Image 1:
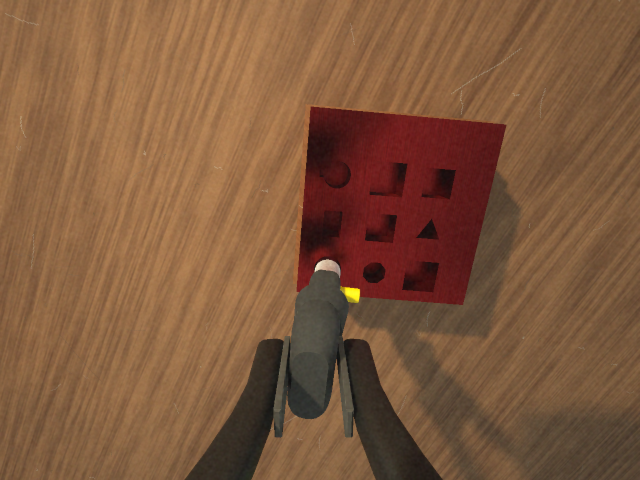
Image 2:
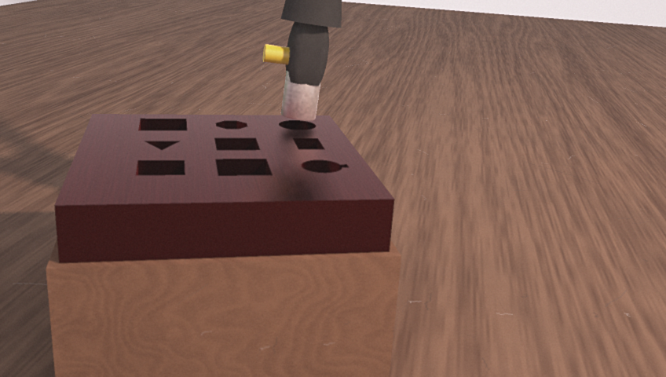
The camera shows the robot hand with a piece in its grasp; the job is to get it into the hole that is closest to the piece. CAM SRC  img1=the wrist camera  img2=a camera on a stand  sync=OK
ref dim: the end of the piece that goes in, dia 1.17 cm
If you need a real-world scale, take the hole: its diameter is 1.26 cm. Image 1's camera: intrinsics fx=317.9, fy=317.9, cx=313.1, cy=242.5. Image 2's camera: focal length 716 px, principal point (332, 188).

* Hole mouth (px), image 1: (327, 269)
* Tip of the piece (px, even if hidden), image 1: (327, 270)
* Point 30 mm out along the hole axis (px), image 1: (330, 298)
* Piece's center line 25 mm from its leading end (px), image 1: (323, 298)
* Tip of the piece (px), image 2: (298, 117)
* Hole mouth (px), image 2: (297, 125)
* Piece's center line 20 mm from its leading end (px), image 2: (306, 56)
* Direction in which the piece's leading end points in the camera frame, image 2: [-0.15, 0.96, 0.25]
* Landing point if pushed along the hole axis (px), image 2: (297, 125)
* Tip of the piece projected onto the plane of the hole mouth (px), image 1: (327, 268)

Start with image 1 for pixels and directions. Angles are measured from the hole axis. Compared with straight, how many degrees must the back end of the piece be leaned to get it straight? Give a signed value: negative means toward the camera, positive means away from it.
-3°

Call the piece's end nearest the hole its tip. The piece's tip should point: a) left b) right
a

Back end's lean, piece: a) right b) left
b

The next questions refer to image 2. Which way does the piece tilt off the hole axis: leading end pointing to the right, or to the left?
Left
